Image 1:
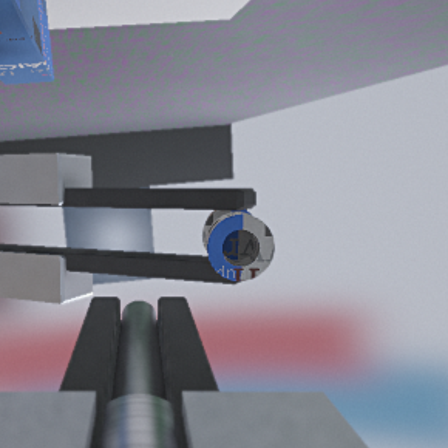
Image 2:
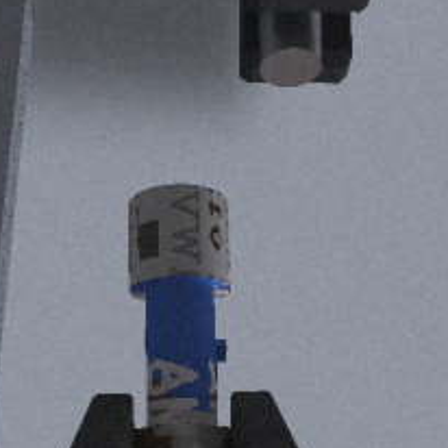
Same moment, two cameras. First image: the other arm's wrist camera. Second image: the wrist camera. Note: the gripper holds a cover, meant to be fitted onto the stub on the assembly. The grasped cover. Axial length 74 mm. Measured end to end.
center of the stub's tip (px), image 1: [139, 317]
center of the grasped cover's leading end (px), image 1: [240, 248]
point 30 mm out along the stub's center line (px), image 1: [139, 290]
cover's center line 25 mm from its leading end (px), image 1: [233, 239]
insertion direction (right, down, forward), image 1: [0.00, 0.21, -0.98]
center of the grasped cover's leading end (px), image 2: [178, 204]
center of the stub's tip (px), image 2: [290, 68]
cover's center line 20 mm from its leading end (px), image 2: [180, 324]
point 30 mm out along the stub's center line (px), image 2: [294, 277]
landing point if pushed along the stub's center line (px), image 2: [178, 163]
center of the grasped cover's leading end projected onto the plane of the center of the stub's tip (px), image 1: [246, 252]
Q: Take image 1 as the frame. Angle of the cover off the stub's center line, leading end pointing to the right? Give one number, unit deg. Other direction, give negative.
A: -5
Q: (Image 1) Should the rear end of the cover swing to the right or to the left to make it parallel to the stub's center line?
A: left
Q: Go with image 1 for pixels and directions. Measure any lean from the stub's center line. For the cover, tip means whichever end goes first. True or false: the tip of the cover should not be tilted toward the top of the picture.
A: True
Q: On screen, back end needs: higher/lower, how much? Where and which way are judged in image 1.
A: Higher, 2°
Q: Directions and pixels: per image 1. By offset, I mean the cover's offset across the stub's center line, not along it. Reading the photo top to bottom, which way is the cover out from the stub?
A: Toward the top
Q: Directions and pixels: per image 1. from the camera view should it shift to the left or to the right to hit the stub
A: to the left
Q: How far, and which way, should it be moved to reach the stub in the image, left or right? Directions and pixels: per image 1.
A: 24.4 mm left
